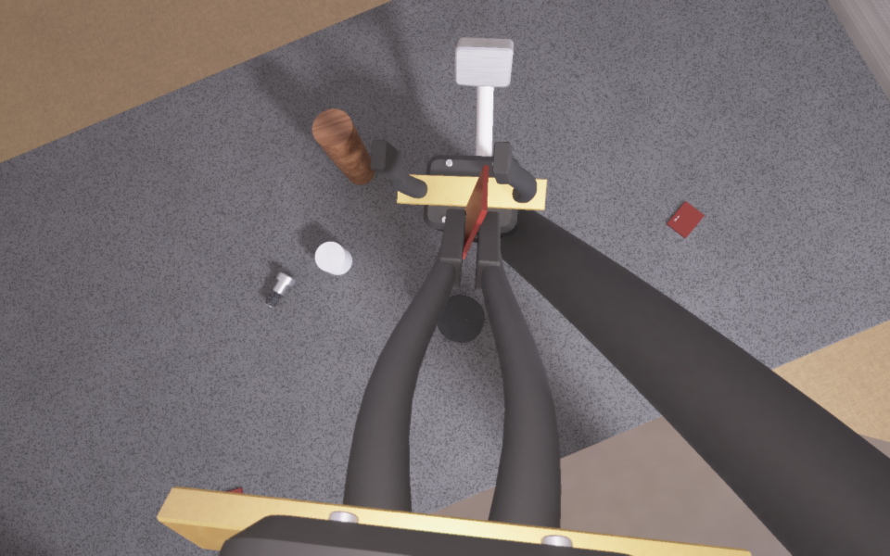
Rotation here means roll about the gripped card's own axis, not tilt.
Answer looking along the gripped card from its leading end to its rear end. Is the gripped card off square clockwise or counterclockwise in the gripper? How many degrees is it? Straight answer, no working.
Counterclockwise, 17°
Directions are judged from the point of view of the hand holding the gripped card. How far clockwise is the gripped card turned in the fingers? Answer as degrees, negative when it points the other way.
+17
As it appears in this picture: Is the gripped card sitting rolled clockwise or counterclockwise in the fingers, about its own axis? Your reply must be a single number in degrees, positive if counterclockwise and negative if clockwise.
-17
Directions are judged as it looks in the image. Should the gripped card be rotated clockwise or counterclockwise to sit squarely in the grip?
Counterclockwise
